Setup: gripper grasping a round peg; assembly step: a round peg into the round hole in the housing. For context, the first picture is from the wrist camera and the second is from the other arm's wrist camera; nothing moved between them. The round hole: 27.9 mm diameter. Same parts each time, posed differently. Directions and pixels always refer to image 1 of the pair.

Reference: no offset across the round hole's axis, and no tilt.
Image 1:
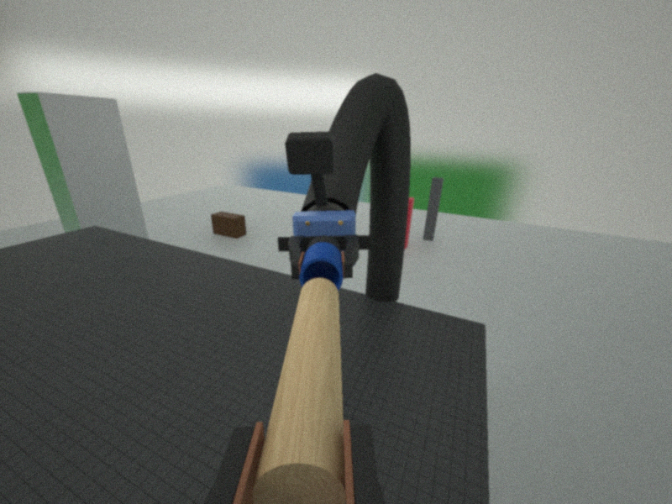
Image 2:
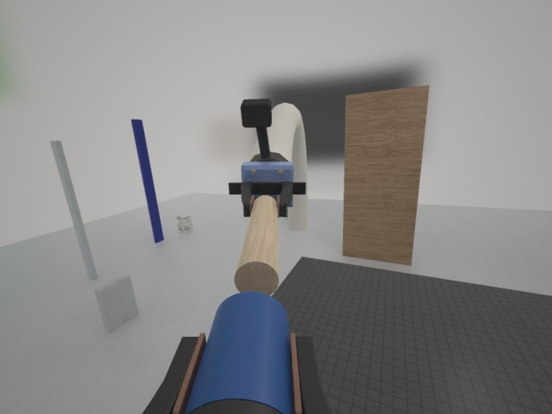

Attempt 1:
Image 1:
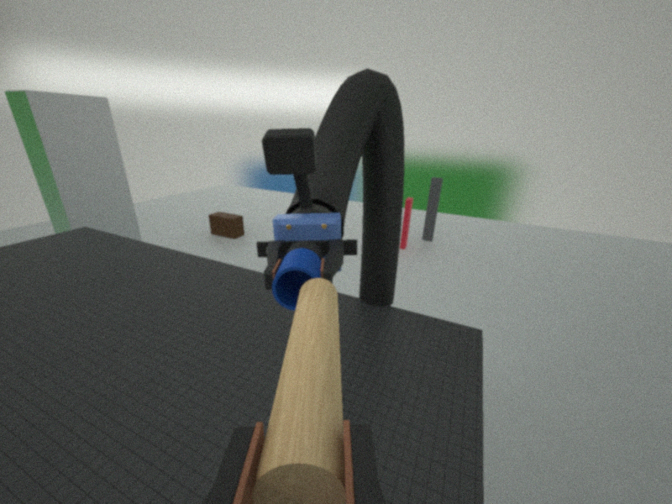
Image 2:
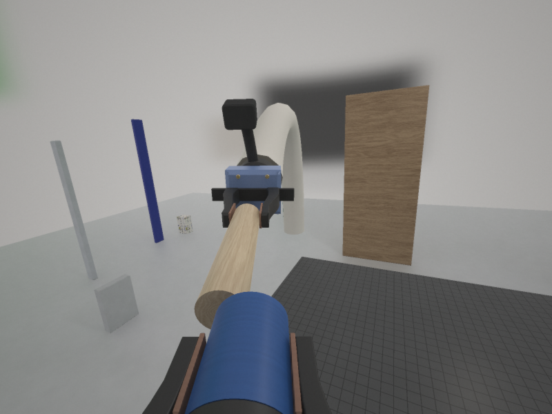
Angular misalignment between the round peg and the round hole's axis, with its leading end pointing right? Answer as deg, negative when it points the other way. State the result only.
-0.3

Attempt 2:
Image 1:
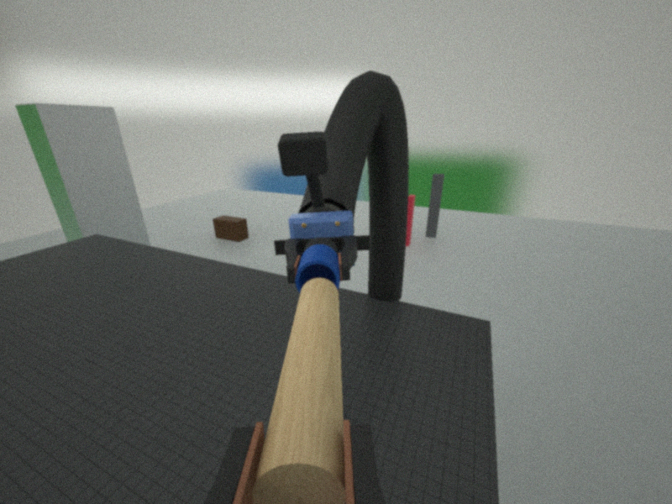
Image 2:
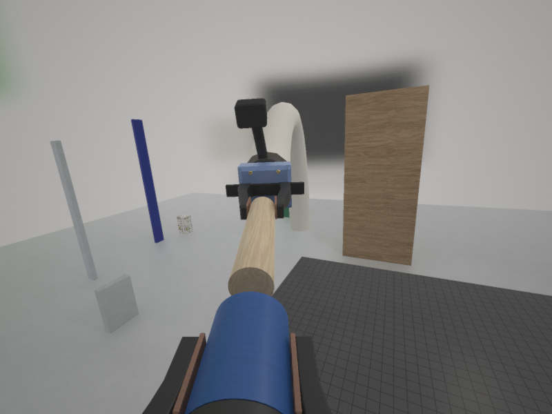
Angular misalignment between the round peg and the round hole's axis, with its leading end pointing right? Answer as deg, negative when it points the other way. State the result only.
0.0
